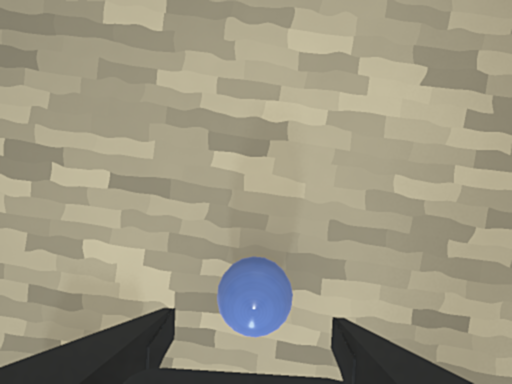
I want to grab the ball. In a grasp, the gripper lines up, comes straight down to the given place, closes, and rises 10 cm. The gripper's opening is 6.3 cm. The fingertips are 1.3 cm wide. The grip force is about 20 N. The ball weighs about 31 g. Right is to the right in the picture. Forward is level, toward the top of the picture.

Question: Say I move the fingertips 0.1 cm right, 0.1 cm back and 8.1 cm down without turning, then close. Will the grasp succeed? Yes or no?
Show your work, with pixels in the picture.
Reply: Open fingertips: (213, 265) and (305, 269)
Their height above the table: 0.2 cm
Way in: clear.
The fingers overlap it by 4.3 cm from their tips.
Width at the pads: 4.5 cm
Once gripped, the pads press on it about 5° from head-on.
Weight: about 31 g
Center of mass: (254, 295), 1.1 cm horizontally from the middle of where it's gripped
The pads can hold that.
Answer: Yes

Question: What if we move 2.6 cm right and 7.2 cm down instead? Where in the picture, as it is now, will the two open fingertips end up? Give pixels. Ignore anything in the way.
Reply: (248, 268) and (344, 273)
